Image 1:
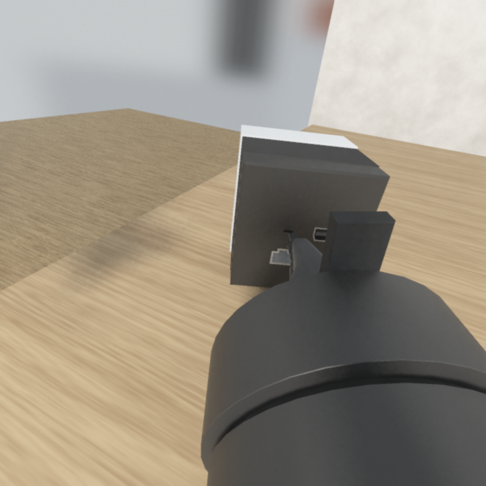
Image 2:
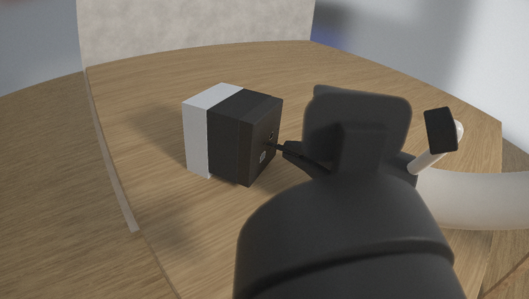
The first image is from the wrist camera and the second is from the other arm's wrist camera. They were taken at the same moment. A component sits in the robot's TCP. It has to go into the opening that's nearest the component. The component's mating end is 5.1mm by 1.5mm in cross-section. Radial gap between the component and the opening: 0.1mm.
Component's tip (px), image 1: (292, 234)
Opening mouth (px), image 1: (288, 231)
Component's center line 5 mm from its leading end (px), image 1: (294, 238)
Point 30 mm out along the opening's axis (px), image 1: (296, 261)
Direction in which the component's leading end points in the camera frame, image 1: [0.00, -0.54, 0.84]
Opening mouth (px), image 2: (264, 143)
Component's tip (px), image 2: (267, 143)
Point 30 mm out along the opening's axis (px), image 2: (288, 151)
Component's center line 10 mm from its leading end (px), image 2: (275, 145)
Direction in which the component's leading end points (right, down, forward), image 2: [-0.90, -0.31, 0.31]
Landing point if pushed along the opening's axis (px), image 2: (265, 142)
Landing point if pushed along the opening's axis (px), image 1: (292, 232)
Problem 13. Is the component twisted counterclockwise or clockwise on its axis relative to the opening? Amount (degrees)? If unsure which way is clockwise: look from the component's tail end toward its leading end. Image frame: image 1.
Can't tell exactly from this view: somewhere between 5° clockwise and 27° counterclockwise. A closer look or another angle would help.
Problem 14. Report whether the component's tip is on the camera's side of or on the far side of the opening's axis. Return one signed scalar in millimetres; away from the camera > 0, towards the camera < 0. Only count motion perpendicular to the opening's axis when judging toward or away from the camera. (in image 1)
1
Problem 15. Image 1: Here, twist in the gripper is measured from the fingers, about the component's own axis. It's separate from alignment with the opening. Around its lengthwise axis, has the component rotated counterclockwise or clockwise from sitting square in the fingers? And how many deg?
Hard to tell from this view: somewhere between 27° clockwise and 5° counterclockwise. I'd look again from closer, or from another side.
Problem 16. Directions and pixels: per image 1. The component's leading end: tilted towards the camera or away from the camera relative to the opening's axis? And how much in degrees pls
Can't tell exactly from this view: somewhere between 9° towards and 23° away. I'd look again from closer, or from another side.
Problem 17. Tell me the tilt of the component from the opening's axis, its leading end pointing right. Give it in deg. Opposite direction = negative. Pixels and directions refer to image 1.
0
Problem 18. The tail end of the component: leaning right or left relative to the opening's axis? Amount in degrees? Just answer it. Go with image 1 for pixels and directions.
0°
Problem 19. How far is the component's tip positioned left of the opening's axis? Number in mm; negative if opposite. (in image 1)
-2
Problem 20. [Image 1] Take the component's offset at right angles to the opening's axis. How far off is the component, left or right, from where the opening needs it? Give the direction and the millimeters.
2 mm right
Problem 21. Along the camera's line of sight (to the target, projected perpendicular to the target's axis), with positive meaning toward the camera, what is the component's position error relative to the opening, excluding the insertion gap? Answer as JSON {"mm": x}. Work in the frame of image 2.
{"mm": -2}
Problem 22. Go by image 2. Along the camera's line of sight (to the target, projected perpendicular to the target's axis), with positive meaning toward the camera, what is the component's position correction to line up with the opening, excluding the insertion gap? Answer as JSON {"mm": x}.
{"mm": 2}
